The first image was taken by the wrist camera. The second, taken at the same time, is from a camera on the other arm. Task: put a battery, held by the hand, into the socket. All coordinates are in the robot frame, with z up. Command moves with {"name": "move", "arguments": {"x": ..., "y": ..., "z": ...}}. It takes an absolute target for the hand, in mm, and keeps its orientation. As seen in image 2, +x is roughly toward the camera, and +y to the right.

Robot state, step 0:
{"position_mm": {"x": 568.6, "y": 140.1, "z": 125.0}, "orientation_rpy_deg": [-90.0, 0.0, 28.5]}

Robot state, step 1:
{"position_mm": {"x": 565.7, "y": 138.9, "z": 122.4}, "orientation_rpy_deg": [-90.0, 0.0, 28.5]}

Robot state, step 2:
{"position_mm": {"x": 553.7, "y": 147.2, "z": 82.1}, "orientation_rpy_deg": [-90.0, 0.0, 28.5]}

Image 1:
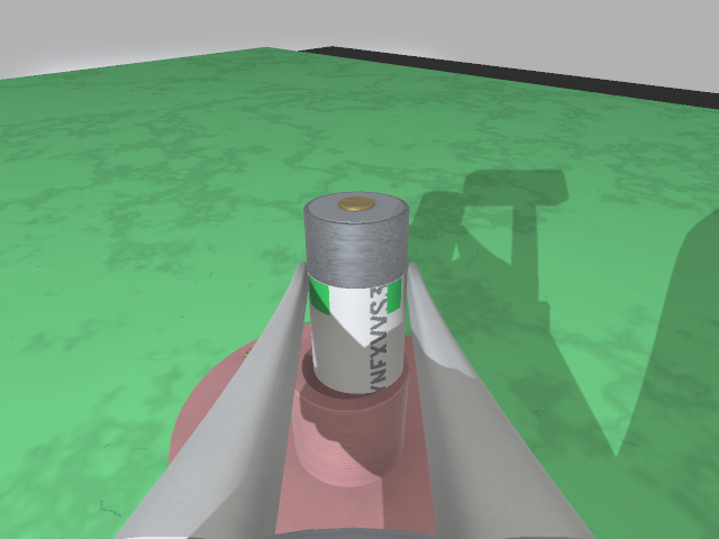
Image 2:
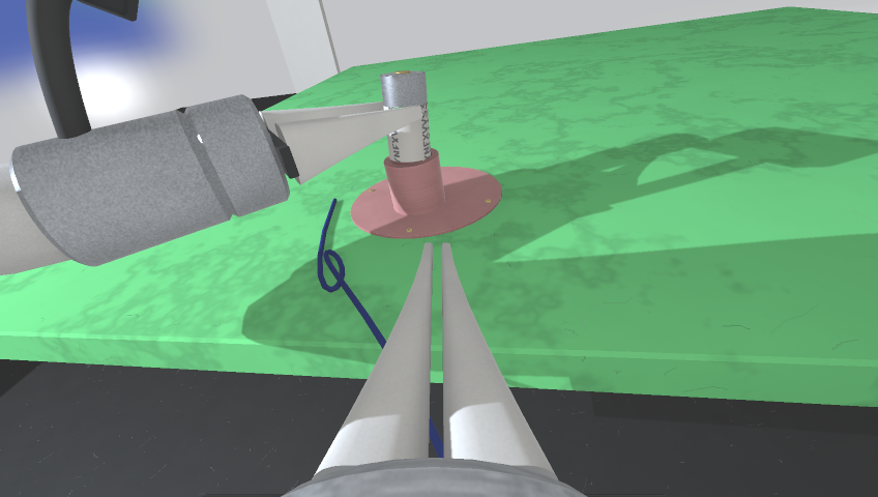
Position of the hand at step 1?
{"x": 565.7, "y": 138.9, "z": 122.4}

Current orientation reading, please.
[-90.0, 0.0, 28.5]
